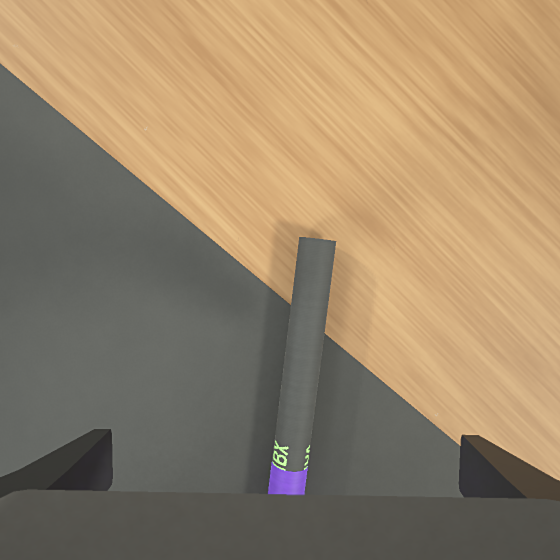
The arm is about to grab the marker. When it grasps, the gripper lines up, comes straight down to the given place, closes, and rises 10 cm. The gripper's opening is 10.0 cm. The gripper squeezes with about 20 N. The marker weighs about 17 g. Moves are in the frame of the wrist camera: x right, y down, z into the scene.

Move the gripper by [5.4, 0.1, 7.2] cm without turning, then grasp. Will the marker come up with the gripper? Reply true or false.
false

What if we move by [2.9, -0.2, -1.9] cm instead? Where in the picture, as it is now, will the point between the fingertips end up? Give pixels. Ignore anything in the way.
[404, 483]

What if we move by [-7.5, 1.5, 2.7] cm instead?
[68, 472]

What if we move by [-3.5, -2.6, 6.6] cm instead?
[202, 337]
